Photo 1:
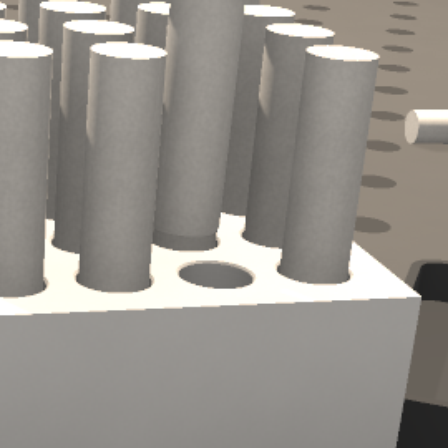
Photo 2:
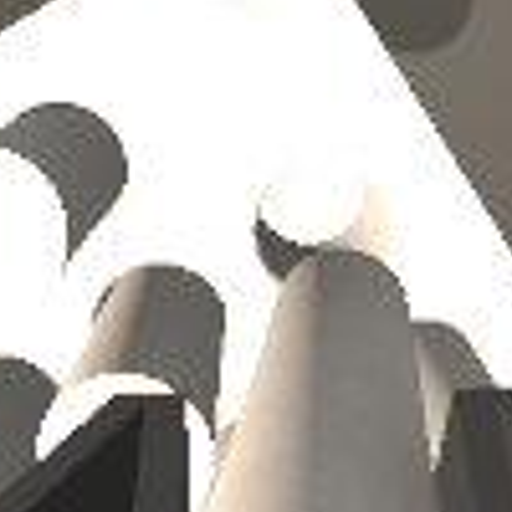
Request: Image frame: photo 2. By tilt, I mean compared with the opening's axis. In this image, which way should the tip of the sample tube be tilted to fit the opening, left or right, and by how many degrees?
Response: Left, 5 degrees
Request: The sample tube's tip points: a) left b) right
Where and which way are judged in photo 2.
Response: b
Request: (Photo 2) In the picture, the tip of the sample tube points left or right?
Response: right
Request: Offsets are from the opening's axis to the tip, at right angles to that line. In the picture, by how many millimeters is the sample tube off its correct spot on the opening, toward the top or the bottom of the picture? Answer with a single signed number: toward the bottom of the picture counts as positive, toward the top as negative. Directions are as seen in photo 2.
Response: +6.3 mm
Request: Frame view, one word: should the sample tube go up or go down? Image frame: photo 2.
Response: up
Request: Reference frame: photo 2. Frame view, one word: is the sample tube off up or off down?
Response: down
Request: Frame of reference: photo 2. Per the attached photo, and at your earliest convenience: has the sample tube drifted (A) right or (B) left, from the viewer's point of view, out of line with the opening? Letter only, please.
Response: A
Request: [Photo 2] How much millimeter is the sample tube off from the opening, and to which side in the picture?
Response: 1.2 mm to the right
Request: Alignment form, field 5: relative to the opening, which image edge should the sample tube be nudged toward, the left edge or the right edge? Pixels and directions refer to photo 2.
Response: Left edge
